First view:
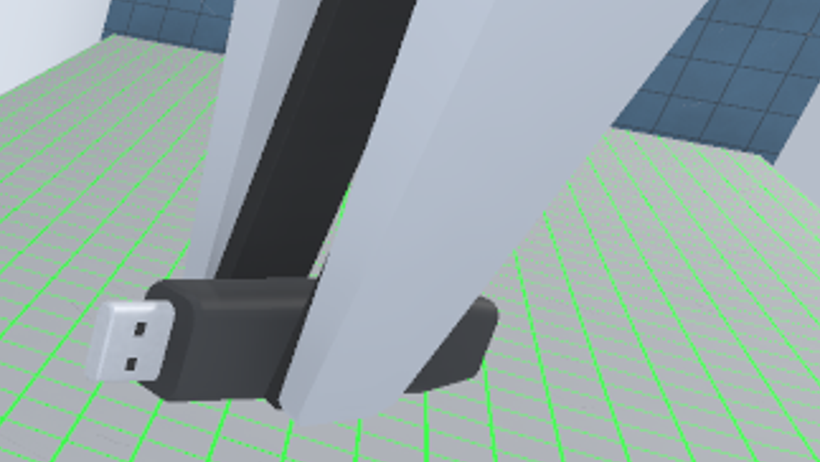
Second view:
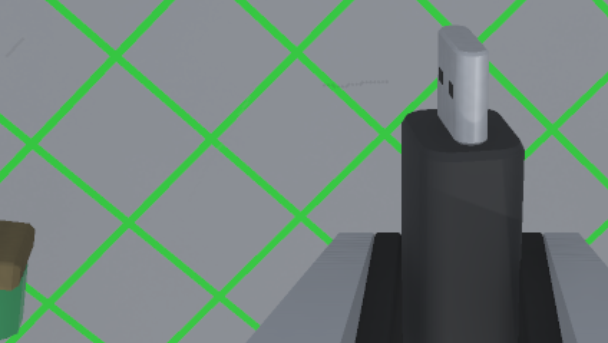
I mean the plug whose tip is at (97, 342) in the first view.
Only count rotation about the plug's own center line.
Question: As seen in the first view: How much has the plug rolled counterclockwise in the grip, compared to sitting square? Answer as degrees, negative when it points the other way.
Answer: 13
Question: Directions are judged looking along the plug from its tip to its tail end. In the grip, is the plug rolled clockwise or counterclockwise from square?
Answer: Counterclockwise
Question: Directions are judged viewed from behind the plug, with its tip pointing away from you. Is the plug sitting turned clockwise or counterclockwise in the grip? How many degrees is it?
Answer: Clockwise, 13°
